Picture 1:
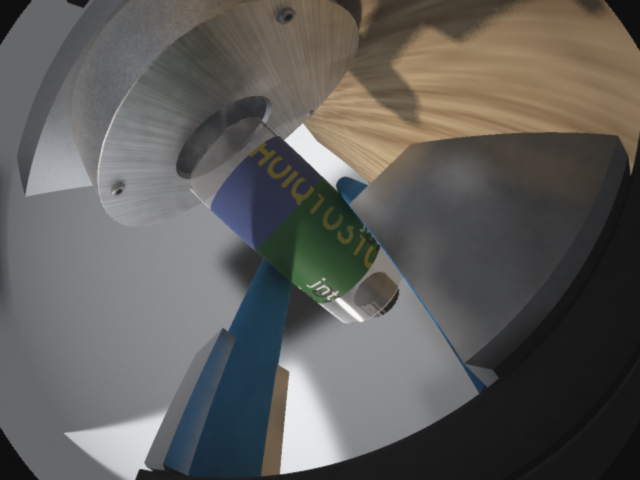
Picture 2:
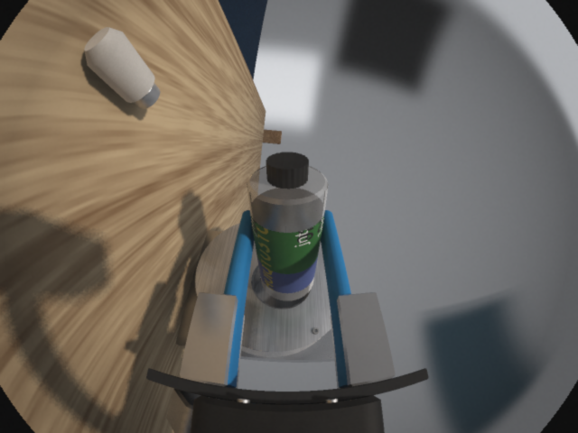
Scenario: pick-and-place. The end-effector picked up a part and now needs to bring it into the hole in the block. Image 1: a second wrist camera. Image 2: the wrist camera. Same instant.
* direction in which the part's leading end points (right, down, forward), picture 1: [-0.71, -0.66, -0.23]
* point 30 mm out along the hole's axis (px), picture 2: [284, 264]
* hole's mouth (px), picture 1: [225, 139]

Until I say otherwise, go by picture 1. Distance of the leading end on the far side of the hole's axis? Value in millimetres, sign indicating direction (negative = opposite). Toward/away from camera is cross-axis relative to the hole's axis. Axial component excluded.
1.6

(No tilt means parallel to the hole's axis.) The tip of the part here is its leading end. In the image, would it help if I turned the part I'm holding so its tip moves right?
Yes

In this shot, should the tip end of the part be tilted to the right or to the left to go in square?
It should be tilted to the right.

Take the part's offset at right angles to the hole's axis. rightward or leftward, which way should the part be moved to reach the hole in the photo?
rightward
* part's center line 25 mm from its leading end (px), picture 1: [258, 186]
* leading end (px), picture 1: [223, 153]
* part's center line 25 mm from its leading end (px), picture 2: [287, 263]
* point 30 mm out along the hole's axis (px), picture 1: [262, 184]
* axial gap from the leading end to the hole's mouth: 4.4 mm
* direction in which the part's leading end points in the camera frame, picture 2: [0.00, 0.78, 0.63]
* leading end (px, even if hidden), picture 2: [287, 279]
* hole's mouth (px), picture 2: [281, 281]
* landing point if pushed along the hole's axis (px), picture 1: [218, 147]
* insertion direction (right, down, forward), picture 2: [-0.12, 0.72, 0.68]
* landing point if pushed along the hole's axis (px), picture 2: [286, 281]

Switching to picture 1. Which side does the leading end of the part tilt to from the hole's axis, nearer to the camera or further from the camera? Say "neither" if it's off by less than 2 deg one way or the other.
nearer

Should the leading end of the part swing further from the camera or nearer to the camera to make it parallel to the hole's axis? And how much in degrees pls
3 deg further

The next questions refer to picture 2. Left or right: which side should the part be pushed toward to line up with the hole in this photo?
left

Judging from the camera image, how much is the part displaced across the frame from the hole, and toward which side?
5.1 mm toward the right
